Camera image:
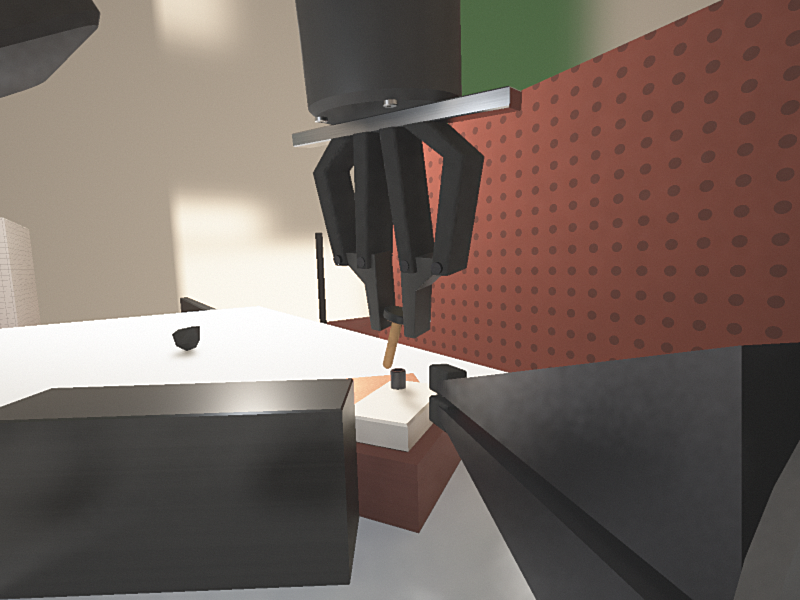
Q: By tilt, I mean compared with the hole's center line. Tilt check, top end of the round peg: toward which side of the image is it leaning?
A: Right
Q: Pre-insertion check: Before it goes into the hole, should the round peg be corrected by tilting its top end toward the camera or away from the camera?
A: Its top end should be tilted 12° away from the camera.
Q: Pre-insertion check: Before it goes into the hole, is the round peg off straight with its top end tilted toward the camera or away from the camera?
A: Its top end is tilted 12° toward the camera.
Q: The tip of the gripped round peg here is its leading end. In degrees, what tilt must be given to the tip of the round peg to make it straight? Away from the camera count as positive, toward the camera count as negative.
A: -12°
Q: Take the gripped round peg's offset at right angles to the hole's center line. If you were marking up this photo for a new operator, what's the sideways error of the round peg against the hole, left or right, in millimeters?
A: Left, 5 mm
